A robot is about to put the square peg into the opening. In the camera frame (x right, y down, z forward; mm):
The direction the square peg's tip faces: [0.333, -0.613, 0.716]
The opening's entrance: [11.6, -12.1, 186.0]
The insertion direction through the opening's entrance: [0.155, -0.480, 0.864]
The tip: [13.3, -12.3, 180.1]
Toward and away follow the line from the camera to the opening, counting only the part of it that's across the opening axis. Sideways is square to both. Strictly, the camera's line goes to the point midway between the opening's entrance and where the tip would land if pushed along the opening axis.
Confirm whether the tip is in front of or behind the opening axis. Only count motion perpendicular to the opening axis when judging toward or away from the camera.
in front
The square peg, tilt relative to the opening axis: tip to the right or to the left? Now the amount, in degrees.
right, 9°
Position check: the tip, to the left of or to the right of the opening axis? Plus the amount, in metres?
right, 0.002 m
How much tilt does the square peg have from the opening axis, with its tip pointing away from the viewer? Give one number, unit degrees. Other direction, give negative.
-13
